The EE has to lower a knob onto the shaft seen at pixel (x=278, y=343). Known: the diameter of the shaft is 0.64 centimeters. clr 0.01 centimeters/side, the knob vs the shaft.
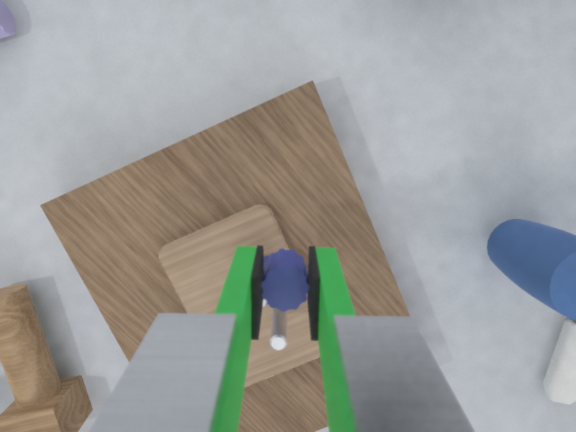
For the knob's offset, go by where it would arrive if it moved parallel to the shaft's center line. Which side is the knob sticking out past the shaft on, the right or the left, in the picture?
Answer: right
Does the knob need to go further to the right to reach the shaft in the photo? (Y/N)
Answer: N
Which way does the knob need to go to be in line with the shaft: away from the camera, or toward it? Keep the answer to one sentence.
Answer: It needs to go away from the camera.
